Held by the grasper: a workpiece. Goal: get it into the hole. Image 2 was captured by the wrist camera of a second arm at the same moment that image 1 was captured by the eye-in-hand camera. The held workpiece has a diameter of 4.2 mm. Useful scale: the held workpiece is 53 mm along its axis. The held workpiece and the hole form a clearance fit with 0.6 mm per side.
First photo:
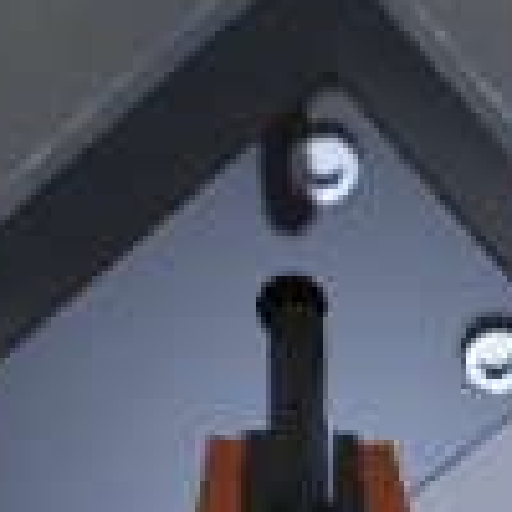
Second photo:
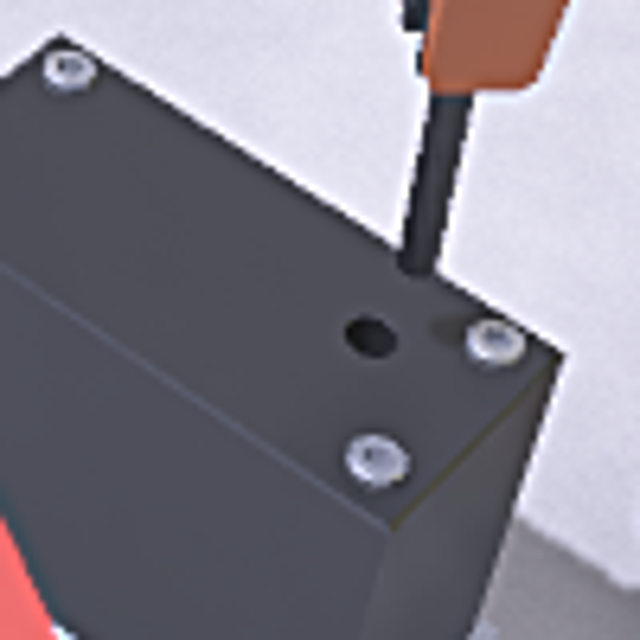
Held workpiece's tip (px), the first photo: [296, 328]
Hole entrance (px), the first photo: [291, 306]
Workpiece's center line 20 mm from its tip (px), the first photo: [297, 440]
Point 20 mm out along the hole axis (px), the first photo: [292, 399]
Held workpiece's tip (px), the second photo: [416, 262]
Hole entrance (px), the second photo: [372, 336]
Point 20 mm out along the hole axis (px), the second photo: [409, 200]
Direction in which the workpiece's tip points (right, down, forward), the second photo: [-0.01, 0.75, 0.66]
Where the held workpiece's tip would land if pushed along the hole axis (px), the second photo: [395, 337]
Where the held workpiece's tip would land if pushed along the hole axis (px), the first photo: [295, 279]
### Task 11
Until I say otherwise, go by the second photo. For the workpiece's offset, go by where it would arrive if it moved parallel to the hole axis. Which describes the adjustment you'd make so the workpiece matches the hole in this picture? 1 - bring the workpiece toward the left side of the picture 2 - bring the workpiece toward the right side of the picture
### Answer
1
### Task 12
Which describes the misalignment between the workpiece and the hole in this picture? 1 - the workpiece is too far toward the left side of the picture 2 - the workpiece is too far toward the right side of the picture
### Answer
2
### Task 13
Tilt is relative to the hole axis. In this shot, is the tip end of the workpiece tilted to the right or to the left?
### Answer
It's tilted to the right.
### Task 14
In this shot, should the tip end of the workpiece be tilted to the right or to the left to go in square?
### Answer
It should be tilted to the left.
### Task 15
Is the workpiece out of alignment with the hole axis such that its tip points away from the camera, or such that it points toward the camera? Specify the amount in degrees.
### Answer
1° away
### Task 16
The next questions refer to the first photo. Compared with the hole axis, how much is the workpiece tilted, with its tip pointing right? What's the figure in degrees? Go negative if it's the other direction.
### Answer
0
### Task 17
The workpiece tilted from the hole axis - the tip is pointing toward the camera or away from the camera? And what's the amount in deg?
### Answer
3° toward
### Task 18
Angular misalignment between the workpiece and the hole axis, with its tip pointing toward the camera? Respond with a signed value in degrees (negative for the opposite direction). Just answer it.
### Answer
3
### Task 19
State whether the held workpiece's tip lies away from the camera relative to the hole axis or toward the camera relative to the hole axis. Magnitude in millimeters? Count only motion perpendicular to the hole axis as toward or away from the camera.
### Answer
2 mm toward
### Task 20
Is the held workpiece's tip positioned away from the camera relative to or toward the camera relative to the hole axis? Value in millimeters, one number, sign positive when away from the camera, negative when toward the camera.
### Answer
-2
